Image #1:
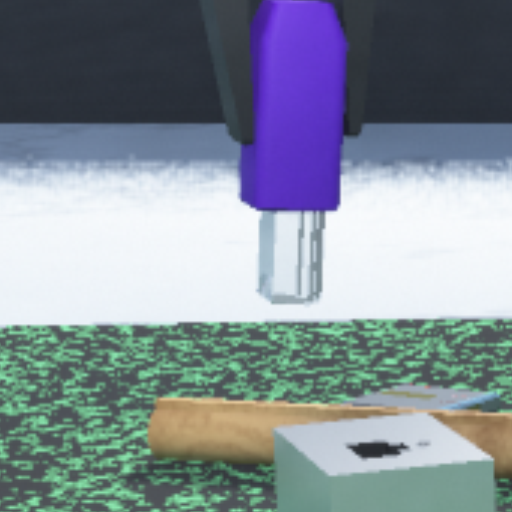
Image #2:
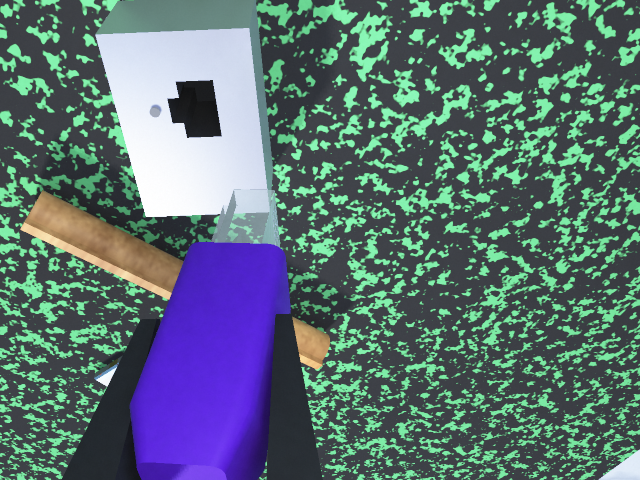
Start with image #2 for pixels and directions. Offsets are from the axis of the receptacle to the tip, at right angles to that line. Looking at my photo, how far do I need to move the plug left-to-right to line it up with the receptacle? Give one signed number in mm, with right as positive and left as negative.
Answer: -13.4 mm
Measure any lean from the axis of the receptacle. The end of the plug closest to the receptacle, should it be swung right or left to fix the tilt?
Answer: It should be swung left.
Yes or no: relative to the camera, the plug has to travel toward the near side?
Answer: Yes
